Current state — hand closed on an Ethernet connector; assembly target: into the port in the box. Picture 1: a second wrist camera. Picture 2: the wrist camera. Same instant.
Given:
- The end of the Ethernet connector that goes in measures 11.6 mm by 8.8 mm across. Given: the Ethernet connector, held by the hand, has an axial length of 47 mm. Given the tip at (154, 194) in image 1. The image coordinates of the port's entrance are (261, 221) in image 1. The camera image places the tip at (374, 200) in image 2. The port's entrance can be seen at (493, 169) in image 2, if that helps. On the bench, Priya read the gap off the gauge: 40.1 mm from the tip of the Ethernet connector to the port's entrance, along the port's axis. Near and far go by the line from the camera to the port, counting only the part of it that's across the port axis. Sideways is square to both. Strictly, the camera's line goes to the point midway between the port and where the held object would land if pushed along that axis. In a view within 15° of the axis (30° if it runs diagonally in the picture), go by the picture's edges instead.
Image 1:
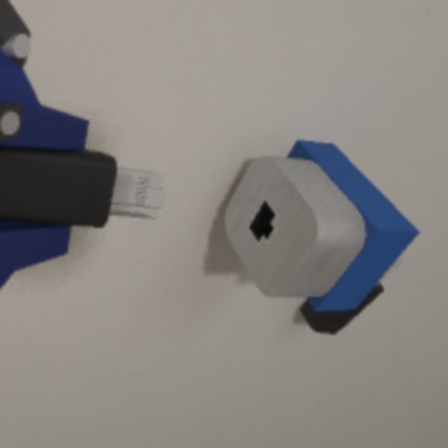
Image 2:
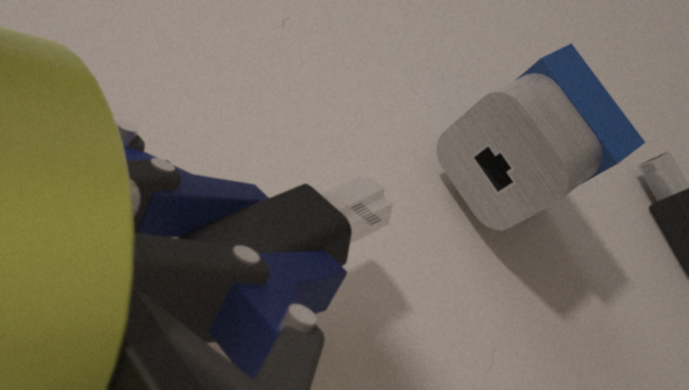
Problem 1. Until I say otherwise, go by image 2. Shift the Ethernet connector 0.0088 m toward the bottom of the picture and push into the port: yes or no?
No. Swing the Ethernet connector's back end 4° toward the bottom of the picture, pivoting on its tip. Roll it 30° clockwise, as seen from its back end. Then make that move, and guide it straight in.
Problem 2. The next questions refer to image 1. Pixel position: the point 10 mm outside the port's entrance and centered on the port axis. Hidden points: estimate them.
(234, 220)
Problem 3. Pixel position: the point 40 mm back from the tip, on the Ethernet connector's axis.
(5, 177)
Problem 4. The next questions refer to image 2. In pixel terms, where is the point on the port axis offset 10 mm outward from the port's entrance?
(471, 183)
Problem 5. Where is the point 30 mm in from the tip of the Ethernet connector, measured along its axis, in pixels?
(269, 249)
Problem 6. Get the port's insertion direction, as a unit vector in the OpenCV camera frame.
[0.73, -0.39, 0.56]
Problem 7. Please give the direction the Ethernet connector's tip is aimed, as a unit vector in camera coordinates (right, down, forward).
[0.76, -0.34, 0.55]
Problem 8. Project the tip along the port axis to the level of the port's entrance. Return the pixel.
(477, 142)
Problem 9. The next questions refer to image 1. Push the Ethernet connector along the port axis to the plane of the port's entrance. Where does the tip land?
(276, 202)
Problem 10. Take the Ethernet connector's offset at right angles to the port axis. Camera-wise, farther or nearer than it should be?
Nearer
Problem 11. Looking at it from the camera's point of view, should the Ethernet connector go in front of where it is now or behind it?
behind
